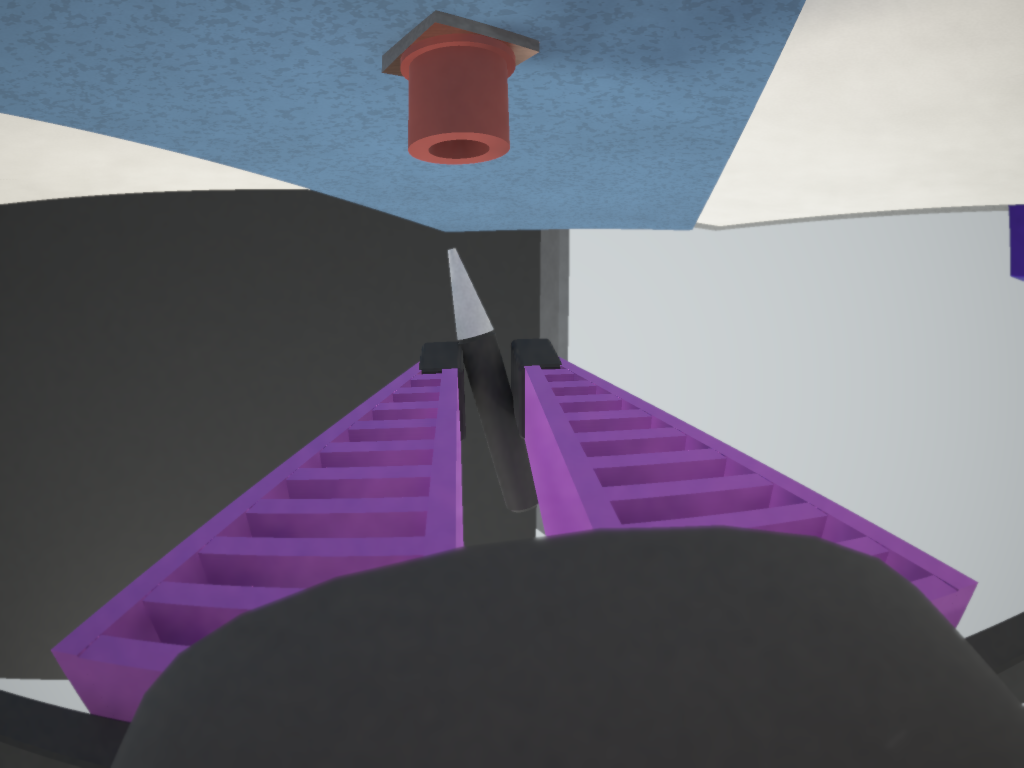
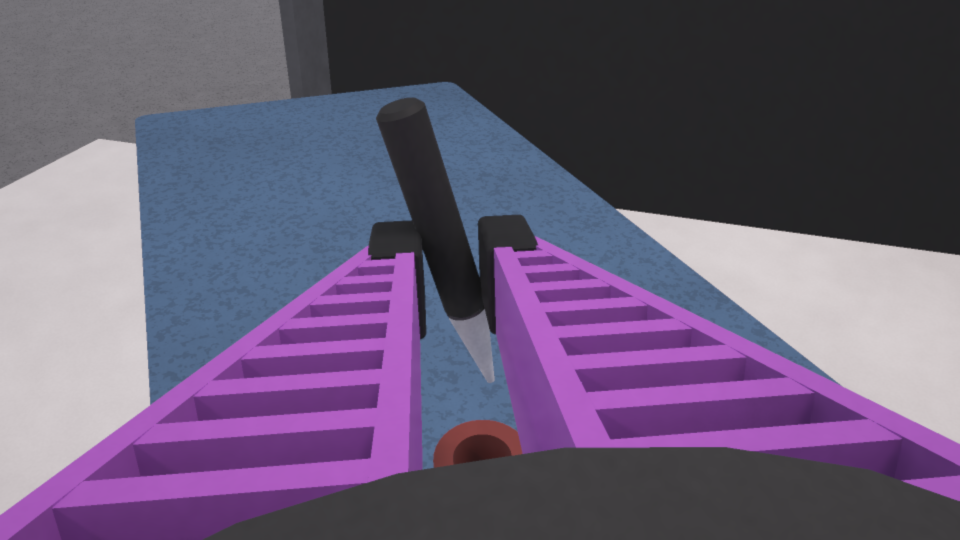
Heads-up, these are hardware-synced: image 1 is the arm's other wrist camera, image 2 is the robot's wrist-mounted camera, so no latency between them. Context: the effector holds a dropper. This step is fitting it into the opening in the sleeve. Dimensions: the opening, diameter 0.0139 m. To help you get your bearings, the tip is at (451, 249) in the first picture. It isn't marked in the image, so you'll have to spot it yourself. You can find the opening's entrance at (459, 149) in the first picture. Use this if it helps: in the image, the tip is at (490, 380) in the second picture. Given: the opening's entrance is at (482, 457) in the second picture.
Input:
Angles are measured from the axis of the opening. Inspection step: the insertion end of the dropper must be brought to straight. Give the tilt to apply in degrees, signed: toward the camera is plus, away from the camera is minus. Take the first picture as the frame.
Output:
-5.3°
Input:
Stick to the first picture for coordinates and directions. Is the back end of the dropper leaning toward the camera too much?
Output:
No
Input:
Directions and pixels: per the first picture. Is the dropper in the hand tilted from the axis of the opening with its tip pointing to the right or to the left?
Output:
left
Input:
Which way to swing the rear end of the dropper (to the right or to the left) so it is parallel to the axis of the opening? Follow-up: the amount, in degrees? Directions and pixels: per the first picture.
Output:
left, 14.0°
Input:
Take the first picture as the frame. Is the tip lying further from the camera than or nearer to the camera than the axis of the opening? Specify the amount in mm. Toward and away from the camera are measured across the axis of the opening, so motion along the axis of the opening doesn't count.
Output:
further, 2.4 mm
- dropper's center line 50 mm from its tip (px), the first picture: (510, 455)
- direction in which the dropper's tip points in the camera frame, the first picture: [-0.26, -0.95, -0.19]
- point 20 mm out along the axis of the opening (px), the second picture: (482, 398)
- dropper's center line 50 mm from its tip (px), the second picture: (422, 176)
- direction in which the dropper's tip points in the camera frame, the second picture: [0.25, 0.82, 0.52]
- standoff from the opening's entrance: 22.9 mm
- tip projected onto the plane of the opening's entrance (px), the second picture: (490, 448)
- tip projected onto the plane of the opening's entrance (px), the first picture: (449, 153)
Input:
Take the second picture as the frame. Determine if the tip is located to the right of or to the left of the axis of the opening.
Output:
right
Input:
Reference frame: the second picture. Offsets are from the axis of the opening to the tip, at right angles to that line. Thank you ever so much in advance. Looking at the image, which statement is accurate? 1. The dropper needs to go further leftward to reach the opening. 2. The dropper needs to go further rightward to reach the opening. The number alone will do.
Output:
1
